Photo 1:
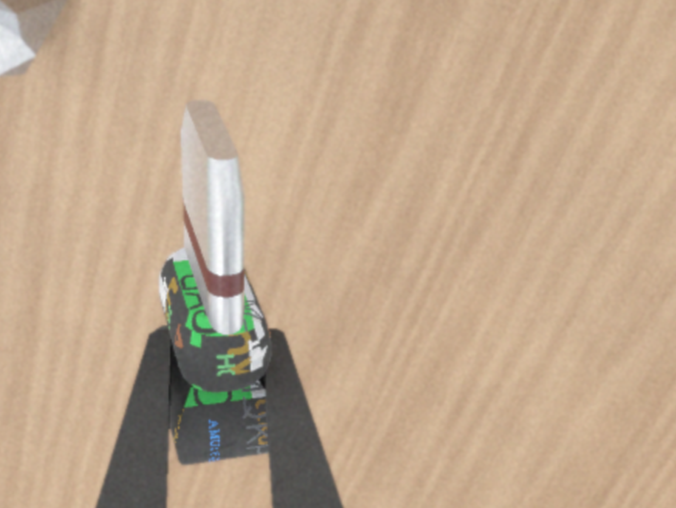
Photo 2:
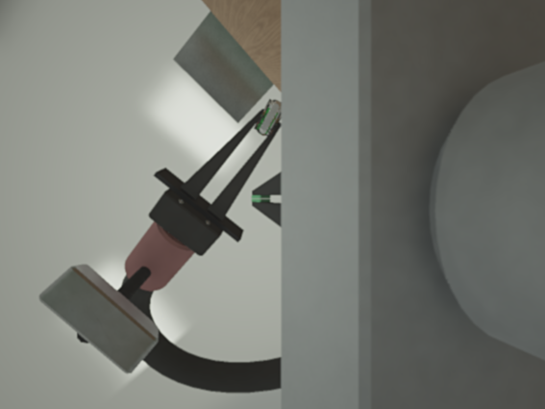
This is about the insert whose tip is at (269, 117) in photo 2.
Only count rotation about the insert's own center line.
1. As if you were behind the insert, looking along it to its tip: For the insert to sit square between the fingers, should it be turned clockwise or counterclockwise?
Counterclockwise
